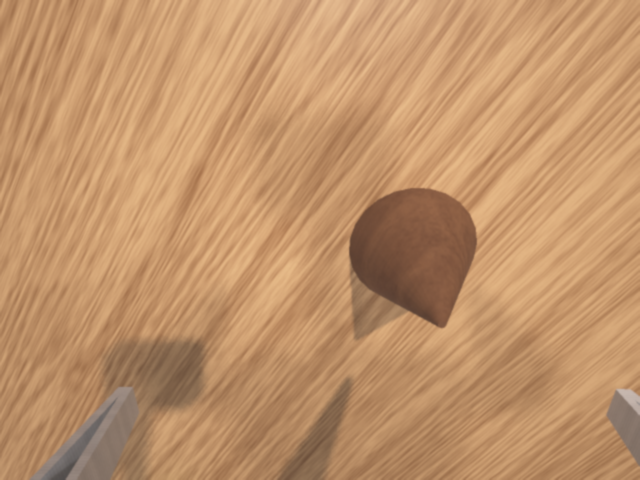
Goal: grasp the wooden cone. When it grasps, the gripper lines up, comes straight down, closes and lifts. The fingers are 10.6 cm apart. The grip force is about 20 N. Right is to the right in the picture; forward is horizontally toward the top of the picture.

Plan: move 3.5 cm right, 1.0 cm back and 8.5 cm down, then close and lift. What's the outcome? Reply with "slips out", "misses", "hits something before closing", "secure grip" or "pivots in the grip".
slips out

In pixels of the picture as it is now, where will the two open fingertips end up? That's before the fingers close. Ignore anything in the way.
(306, 259) and (568, 259)
